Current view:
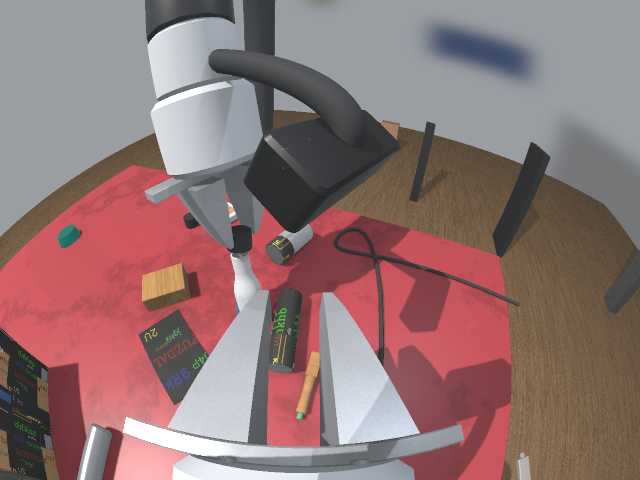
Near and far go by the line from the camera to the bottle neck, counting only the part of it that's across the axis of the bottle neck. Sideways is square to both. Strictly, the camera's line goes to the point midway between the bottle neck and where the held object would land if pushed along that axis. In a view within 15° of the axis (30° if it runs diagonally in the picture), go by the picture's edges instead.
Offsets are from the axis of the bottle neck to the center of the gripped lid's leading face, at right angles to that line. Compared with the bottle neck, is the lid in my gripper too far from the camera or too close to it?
It's too close to the camera.
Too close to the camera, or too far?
Too close.
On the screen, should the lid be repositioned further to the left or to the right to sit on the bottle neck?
It should be repositioned further to the left.
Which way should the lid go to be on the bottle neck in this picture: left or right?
left
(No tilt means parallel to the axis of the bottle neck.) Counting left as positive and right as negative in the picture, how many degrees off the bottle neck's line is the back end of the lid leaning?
-6°
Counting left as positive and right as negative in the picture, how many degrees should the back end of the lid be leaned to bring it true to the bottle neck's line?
6°
